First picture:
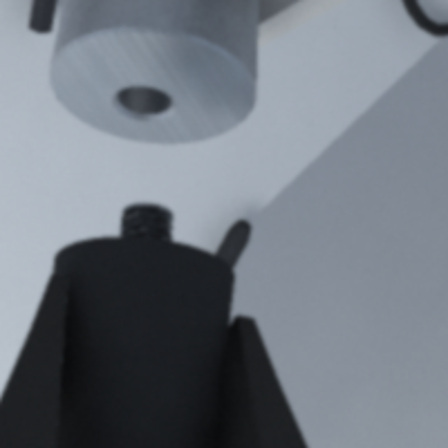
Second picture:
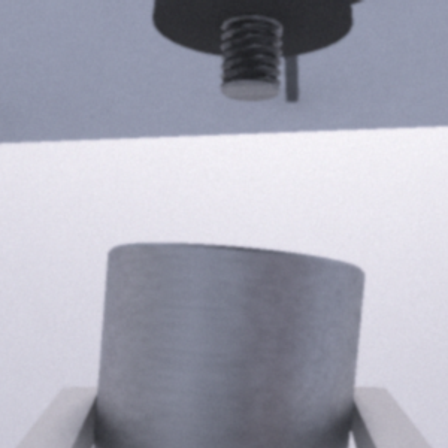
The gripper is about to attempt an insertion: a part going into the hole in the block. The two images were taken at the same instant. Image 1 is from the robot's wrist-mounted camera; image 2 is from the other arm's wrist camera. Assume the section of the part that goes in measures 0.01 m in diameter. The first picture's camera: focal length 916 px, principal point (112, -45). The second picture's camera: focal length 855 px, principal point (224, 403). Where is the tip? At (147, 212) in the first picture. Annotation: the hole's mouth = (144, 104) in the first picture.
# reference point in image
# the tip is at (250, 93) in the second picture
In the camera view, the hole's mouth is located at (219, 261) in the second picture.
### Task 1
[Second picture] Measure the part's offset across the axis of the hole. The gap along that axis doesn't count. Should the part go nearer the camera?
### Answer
No
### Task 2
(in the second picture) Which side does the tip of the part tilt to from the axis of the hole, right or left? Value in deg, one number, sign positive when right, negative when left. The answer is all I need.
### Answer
3
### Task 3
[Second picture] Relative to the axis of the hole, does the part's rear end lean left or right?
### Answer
left
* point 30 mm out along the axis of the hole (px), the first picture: (127, 241)
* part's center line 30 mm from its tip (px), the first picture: (134, 387)
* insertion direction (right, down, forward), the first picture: [0.13, -0.75, 0.65]
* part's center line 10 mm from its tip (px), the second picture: (252, 29)
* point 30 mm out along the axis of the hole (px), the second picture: (234, 82)
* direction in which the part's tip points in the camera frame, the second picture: [-0.03, 1.00, 0.06]
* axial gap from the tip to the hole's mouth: 26.7 mm
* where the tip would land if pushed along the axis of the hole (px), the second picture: (236, 259)
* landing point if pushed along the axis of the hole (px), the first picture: (161, 89)
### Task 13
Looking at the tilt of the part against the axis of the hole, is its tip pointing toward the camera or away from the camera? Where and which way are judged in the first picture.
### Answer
toward
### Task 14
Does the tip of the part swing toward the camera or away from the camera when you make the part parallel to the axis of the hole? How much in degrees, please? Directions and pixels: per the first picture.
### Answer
away, 3°
